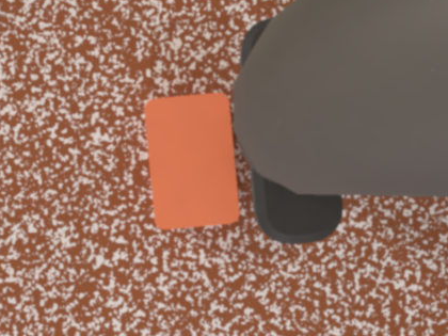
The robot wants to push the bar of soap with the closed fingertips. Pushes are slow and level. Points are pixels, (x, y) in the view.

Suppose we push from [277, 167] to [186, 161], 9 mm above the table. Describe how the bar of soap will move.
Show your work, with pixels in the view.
In the view, it goes mostly left.
The center of mass is at [192, 162].
The push's line passes through the center of mass.
Pushing left, through the center of mass, slides it with almost no turn.
Answer: It slides along with almost no turn.
